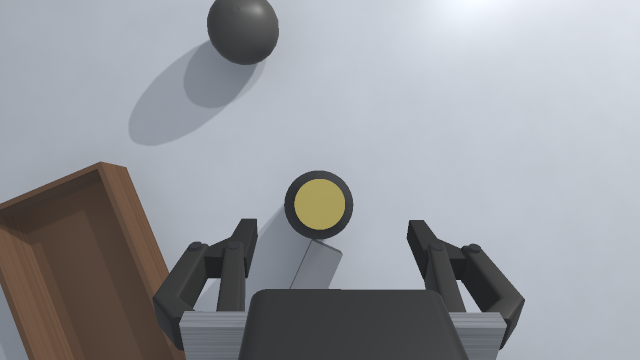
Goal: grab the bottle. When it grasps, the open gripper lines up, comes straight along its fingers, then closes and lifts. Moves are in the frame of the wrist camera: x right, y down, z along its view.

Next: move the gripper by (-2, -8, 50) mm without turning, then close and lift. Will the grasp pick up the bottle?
Yes.

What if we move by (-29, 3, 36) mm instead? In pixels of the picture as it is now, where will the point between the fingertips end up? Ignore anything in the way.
(279, 226)

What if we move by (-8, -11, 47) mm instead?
(317, 200)
